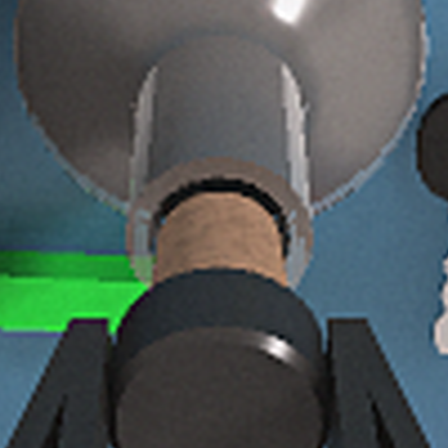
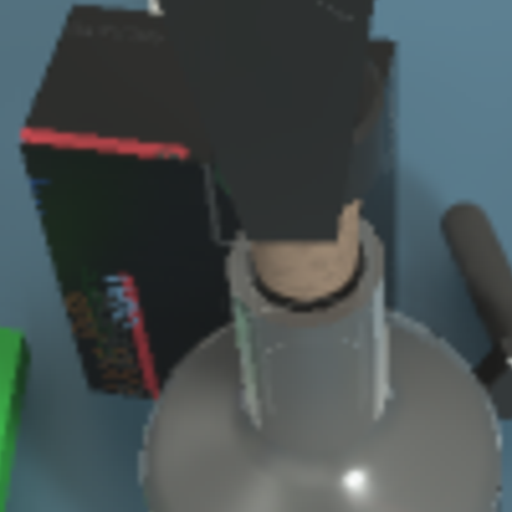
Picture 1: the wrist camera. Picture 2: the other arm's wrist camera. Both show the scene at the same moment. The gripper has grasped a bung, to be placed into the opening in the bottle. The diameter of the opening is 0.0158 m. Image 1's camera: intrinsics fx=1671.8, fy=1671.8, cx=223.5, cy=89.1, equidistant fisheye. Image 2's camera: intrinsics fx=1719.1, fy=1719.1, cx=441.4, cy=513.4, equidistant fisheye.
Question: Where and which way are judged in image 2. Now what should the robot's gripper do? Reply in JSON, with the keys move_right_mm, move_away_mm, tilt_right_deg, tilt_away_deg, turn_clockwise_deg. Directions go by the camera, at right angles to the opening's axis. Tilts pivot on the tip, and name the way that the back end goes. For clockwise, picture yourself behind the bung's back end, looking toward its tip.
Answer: {"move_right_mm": 0.0, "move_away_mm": 0.0, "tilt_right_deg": 0, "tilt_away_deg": 0, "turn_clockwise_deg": 0}
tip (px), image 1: (219, 245)
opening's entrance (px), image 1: (219, 240)
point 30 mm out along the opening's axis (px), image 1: (218, 397)
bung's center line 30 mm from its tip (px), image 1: (218, 404)
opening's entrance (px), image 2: (306, 262)
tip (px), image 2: (306, 257)
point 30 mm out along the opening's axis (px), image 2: (295, 116)
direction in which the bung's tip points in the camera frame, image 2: [-0.02, 0.46, 0.89]
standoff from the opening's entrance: 1.2 mm
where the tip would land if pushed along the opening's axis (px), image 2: (306, 262)
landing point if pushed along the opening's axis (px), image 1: (219, 240)
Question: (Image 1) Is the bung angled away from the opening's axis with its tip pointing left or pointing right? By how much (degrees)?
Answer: 0°
